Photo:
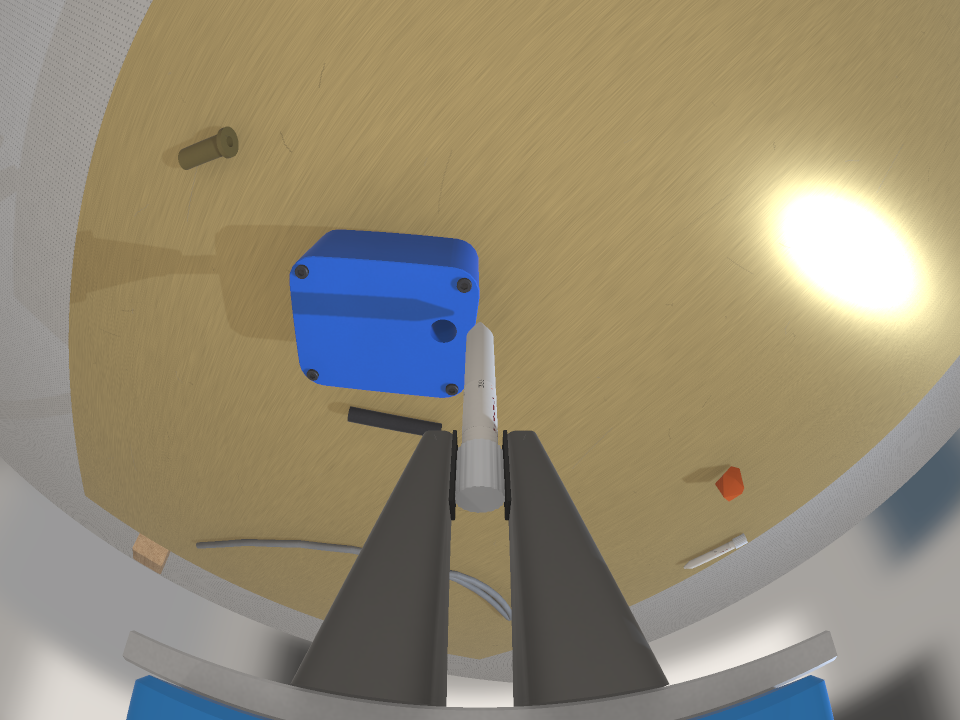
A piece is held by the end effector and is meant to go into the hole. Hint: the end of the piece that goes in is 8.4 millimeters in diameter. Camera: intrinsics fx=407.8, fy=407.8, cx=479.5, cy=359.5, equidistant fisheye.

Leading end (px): (479, 324)
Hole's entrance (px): (443, 331)
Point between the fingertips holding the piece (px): (479, 441)
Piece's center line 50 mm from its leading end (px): (479, 442)
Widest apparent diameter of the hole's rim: 27 px
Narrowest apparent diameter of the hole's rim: 23 px
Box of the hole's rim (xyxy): [429, 319, 456, 342]
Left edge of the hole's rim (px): (429, 330)
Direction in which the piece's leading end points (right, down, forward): [0.00, -0.61, 0.79]
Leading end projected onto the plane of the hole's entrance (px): (479, 315)
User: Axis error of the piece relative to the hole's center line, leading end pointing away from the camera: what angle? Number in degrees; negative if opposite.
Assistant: -3.1
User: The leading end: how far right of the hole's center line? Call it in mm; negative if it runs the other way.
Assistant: 12.2
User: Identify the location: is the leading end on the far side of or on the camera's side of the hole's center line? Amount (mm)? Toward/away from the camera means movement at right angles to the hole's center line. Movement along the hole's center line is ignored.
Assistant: Camera's side, 6.8 mm
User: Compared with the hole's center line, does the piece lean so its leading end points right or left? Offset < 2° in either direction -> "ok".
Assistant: ok
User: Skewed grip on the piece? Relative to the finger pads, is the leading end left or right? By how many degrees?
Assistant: 0.0°
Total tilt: 3.1°
